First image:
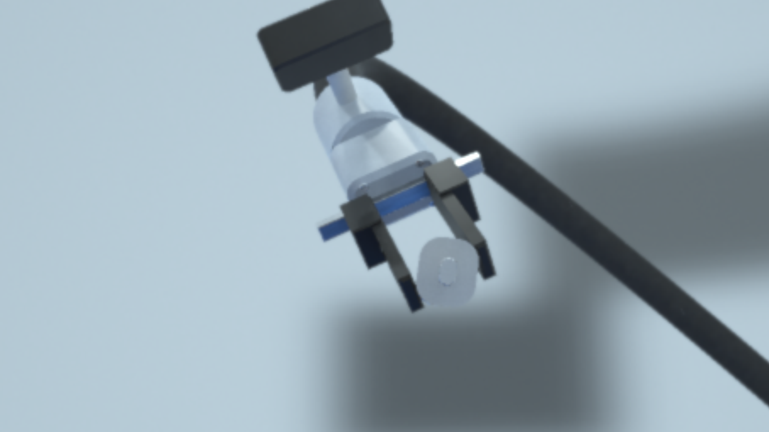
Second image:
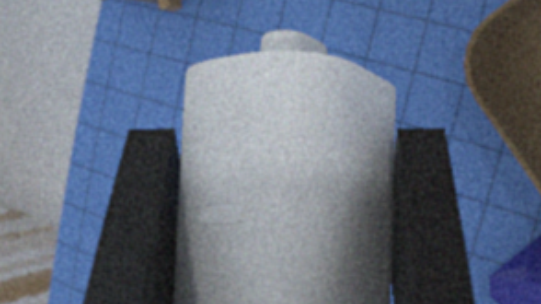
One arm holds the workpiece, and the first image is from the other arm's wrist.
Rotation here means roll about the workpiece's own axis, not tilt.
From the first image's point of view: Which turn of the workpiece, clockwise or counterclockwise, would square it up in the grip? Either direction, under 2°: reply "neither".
counterclockwise
